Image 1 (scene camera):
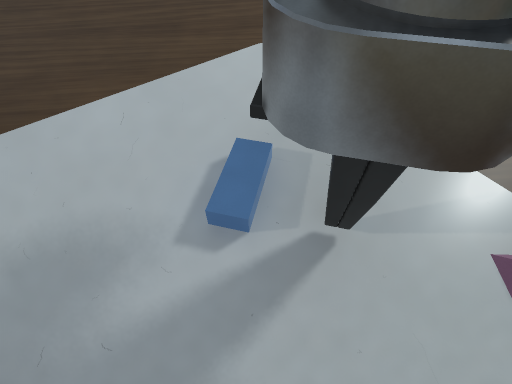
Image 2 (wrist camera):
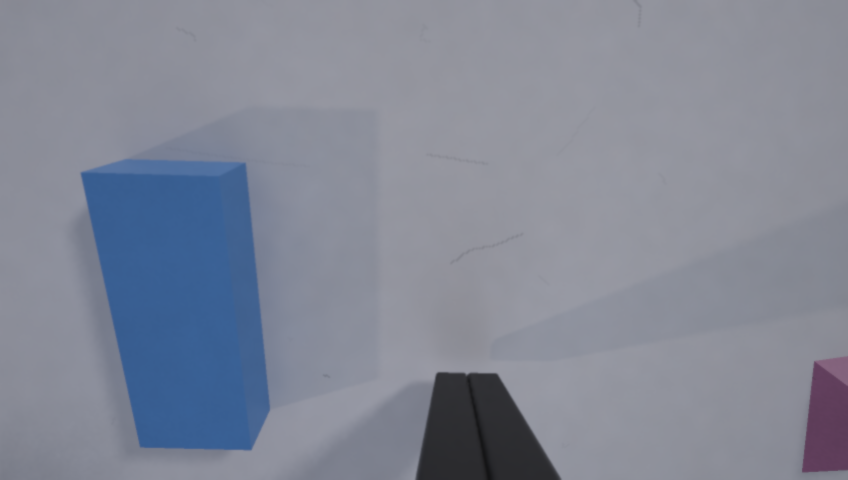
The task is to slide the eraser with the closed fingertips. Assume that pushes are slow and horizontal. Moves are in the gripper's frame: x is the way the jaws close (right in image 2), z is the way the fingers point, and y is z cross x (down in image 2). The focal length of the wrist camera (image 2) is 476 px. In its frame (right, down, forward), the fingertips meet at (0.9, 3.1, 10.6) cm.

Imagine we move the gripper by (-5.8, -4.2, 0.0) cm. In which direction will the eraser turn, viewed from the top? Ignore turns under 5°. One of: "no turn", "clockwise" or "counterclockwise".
counterclockwise

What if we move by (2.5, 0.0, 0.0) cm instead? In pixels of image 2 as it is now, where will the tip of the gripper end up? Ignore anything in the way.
(579, 382)

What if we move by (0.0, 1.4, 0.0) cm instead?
(463, 431)
